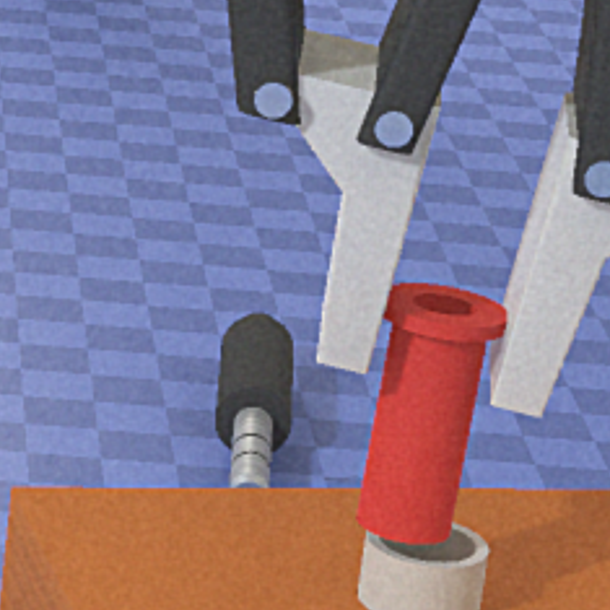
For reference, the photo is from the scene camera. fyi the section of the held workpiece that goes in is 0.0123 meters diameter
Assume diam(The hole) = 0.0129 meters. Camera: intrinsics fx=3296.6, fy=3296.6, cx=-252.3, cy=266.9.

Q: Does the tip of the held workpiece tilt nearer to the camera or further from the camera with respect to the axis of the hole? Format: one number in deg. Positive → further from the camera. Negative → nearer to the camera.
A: -3
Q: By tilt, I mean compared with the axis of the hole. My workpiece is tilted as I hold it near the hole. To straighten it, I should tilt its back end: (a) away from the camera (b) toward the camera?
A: b
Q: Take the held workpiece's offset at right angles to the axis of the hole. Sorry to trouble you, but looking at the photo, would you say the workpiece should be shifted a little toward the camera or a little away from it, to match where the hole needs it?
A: away
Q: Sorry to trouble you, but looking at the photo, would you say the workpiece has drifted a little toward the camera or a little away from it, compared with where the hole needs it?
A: toward
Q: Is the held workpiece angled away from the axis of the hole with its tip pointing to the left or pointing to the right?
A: left
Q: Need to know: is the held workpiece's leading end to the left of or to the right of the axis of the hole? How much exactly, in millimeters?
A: left, 3.4 mm
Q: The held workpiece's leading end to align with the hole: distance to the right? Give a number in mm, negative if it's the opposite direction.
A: 3.4
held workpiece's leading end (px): (403, 525)
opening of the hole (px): (427, 541)
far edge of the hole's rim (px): (430, 522)
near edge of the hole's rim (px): (424, 561)
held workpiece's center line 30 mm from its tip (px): (443, 310)
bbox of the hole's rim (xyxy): [378, 520, 476, 562]
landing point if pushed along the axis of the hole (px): (400, 545)
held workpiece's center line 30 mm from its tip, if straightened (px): (434, 312)
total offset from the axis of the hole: 4.3 mm
